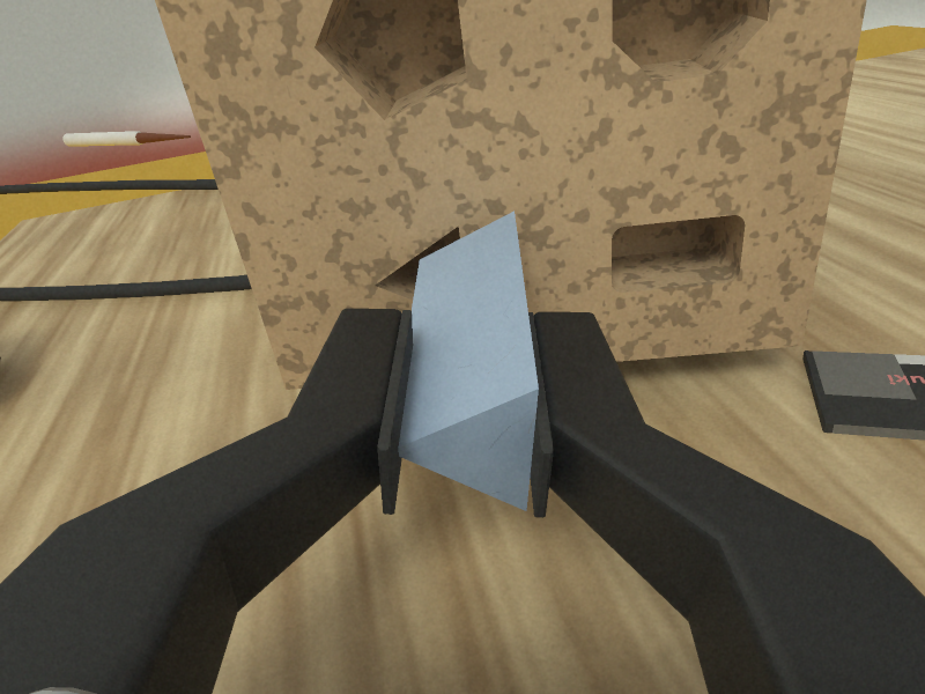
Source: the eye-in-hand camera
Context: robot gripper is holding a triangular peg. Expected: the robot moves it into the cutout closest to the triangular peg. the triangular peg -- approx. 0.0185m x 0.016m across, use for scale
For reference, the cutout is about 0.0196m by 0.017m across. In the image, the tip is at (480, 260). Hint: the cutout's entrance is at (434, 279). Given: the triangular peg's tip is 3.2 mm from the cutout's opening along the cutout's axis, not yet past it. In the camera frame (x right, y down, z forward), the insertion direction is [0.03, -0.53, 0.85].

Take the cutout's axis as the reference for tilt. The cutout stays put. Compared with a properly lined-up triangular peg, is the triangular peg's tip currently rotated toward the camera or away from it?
The tip is rotated 2° toward the camera.
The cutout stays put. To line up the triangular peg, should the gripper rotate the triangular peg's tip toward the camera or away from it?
Rotate the tip 2° away from the camera.
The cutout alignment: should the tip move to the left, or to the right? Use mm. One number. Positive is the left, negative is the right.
8
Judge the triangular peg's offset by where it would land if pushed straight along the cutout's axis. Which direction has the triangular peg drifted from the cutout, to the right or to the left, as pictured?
It has drifted to the right.
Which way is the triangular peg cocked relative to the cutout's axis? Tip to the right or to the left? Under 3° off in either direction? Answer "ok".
ok
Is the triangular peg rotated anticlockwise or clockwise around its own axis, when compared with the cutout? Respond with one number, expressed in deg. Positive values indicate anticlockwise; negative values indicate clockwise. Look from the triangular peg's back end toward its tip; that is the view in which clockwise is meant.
-8
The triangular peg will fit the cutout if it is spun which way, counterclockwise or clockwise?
counterclockwise
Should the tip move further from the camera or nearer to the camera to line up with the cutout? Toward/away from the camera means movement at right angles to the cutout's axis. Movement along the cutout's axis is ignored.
further
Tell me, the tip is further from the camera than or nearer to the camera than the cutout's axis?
nearer
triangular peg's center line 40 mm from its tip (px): (483, 406)
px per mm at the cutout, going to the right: 5.4
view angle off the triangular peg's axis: 26°
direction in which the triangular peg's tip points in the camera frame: [0.02, -0.56, 0.83]
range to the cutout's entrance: 11.7 cm
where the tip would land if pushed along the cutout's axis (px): (480, 253)
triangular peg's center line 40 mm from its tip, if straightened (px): (477, 398)
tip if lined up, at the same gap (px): (433, 287)
